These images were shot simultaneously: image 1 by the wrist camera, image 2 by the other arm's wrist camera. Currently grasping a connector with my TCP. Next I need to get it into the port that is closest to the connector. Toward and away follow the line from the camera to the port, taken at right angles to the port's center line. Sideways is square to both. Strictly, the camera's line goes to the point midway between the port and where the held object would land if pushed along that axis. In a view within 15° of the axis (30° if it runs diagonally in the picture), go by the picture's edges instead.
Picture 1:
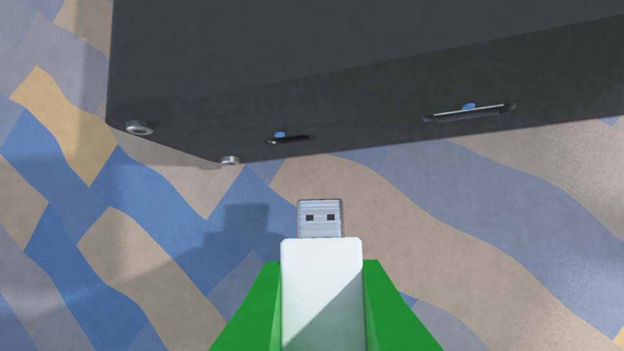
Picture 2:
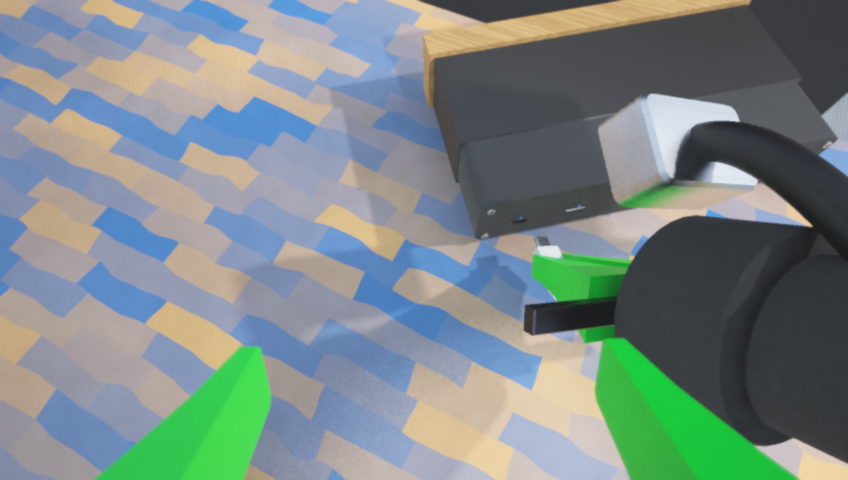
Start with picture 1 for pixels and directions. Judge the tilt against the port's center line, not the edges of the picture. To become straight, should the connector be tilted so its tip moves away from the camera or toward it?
It should be tilted so its tip moves toward the camera.
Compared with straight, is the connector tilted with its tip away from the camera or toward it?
It's tilted with its tip away from the camera.
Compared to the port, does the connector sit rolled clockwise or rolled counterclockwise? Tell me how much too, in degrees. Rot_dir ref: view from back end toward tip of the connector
Clockwise, 19°
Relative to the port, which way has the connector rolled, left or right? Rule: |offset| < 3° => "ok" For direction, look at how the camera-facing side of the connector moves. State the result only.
Right
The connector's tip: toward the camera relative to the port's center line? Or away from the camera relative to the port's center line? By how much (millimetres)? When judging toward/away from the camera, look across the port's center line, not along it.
Toward, 5.8 mm
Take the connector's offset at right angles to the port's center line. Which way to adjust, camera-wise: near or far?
Far.
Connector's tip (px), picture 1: [319, 200]
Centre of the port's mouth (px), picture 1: [289, 139]
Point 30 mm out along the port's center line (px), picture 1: [293, 297]
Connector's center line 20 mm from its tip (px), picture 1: [323, 319]
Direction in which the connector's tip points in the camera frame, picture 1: [-0.02, -0.96, 0.29]
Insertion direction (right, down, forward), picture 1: [-0.03, -0.98, 0.20]
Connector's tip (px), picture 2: [540, 237]
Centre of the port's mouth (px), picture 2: [518, 221]
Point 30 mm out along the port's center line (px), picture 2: [536, 271]
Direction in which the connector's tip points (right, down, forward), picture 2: [-0.23, -0.84, 0.50]
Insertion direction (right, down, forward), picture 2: [-0.21, -0.88, 0.42]
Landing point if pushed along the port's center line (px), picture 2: [532, 216]
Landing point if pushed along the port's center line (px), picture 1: [317, 129]
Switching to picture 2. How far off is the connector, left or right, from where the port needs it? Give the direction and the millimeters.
7.8 mm right
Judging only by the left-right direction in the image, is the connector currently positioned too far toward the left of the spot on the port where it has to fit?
No
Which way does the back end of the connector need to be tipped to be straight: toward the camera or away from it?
The back end needs to be tipped away from the camera.
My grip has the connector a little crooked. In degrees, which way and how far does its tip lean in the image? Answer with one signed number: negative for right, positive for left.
3°
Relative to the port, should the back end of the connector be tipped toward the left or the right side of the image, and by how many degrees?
Toward the left side, 3 degrees
